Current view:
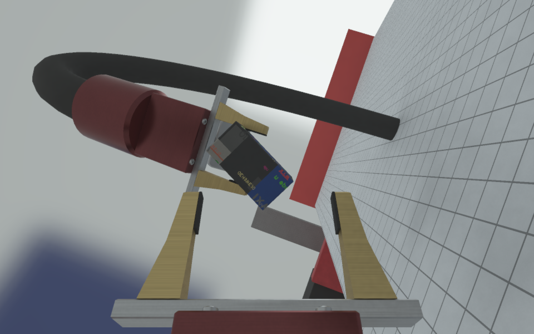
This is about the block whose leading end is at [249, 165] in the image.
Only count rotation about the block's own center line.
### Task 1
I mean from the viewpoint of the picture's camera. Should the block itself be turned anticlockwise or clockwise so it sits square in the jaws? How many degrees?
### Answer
28° anticlockwise

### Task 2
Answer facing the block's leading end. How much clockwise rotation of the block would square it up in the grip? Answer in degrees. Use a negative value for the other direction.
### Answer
-28
